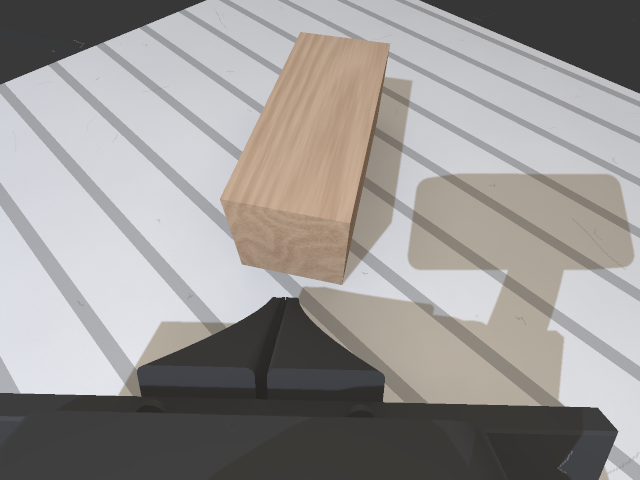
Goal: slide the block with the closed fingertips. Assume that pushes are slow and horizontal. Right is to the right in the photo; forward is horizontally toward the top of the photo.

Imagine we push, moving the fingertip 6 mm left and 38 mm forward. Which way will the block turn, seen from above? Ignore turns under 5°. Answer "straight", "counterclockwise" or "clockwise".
clockwise
